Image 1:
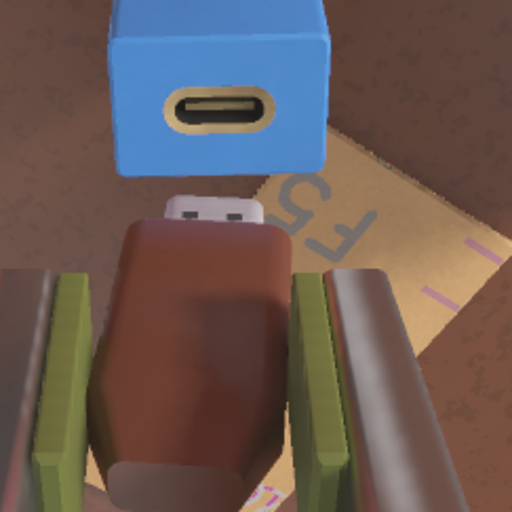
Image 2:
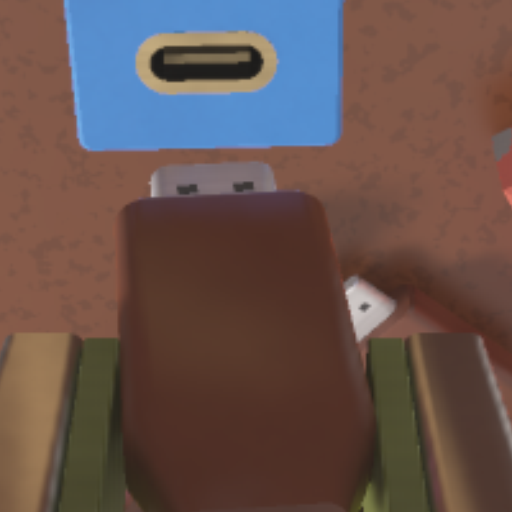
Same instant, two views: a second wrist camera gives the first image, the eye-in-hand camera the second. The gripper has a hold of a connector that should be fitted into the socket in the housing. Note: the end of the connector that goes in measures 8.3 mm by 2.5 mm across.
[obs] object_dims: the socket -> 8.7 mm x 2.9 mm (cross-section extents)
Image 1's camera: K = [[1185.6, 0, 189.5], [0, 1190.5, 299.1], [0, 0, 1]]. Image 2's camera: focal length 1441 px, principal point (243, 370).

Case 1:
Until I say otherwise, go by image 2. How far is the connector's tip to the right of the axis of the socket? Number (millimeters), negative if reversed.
0.7
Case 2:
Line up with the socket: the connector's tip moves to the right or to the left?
left
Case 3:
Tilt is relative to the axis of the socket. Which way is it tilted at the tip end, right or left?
left
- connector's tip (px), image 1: (215, 208)
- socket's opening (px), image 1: (219, 110)
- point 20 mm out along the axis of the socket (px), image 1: (224, 226)
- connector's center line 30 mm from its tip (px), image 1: (180, 450)
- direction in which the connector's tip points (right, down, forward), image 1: [0.09, -0.58, 0.81]
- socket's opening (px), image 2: (206, 62)
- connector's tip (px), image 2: (211, 177)
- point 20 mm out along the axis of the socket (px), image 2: (200, 196)
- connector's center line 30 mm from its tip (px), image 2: (255, 487)
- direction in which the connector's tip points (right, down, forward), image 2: [-0.09, -0.63, 0.77]
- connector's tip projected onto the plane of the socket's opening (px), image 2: (215, 63)
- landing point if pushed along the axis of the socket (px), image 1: (212, 109)
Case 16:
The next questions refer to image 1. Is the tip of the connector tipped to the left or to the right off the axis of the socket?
right
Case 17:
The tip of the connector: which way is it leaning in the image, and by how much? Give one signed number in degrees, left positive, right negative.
-5°
